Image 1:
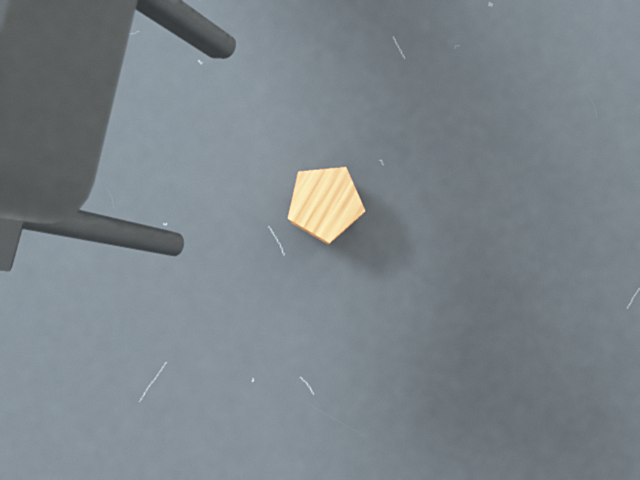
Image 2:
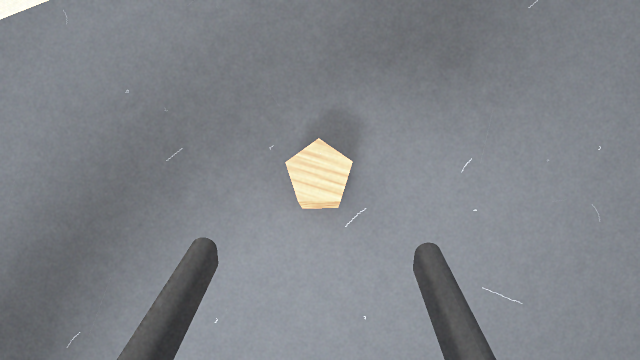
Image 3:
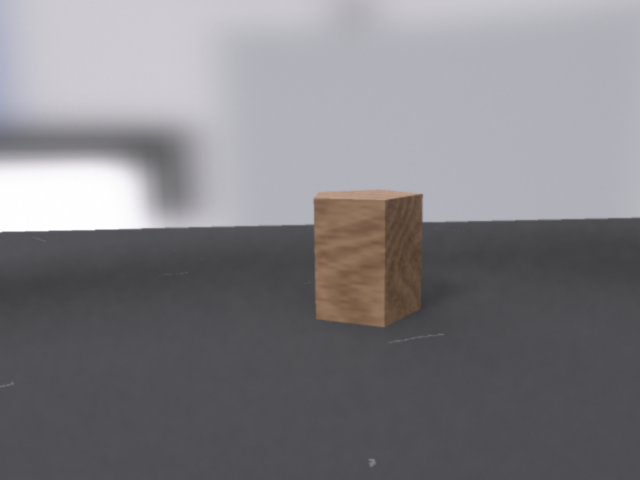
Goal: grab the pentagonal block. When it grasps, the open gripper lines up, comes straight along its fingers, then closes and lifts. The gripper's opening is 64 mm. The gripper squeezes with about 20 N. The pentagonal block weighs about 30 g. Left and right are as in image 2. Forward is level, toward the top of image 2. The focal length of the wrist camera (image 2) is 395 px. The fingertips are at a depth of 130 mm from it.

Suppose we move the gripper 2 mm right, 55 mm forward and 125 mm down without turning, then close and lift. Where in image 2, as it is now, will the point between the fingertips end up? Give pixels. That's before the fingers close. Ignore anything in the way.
[322, 167]

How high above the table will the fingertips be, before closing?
25 mm

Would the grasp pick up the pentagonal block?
Yes.

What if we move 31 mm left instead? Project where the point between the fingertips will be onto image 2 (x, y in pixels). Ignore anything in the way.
[221, 256]

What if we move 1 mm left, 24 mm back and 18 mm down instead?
[313, 322]

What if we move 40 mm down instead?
[317, 254]

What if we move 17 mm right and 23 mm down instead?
[359, 255]
